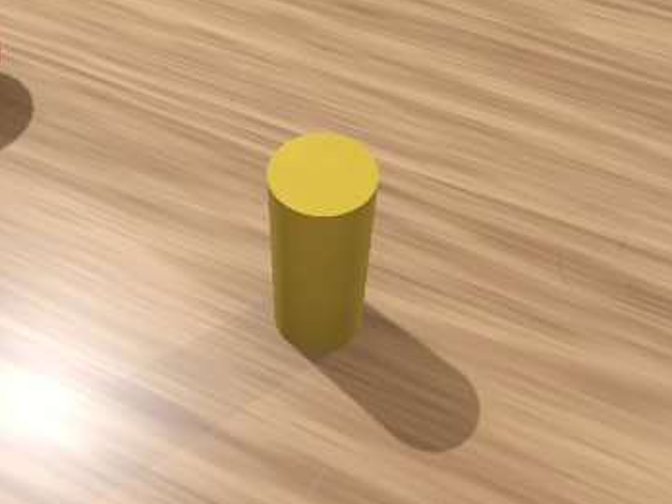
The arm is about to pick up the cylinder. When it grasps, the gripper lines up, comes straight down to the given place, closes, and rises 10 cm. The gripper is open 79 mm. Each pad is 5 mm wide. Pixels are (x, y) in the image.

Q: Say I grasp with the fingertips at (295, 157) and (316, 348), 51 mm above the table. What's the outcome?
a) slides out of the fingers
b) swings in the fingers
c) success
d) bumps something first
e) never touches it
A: c
